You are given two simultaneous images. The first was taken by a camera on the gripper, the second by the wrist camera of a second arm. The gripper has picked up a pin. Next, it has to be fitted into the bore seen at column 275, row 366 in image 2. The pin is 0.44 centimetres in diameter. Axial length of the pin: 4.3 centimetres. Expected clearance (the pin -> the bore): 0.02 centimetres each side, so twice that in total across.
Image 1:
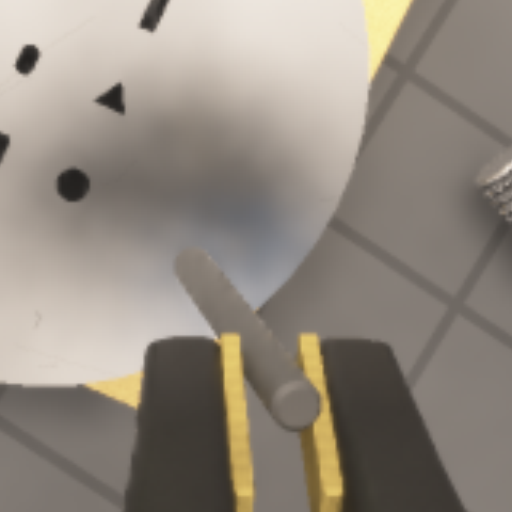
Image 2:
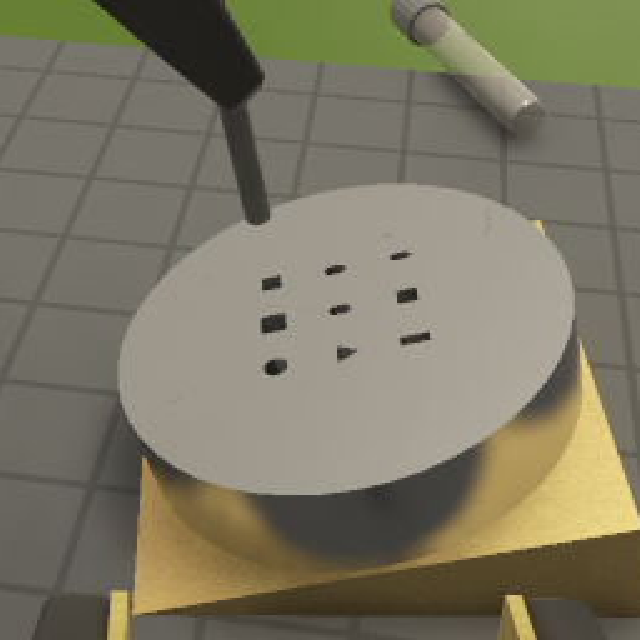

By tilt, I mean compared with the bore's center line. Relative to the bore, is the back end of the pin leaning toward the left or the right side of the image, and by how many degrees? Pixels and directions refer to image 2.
Toward the right side, 2.7 degrees
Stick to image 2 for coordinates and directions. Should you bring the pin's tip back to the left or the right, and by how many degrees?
The right, 2.7°
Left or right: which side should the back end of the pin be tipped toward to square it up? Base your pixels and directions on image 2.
Left
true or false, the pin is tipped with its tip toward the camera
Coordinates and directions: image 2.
false
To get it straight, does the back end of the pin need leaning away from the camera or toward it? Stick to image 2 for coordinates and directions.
Away from the camera
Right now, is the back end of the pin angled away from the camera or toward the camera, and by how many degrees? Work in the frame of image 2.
Toward the camera, 8.6 degrees
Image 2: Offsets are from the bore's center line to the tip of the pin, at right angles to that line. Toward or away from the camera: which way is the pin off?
Toward the camera
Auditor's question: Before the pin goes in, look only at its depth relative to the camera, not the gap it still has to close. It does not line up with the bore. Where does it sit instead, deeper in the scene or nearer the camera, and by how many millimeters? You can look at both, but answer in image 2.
Nearer the camera, 14.3 mm
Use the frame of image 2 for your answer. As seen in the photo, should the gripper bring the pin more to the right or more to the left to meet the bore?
It should bring it more to the left.
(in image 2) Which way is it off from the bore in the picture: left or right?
Right
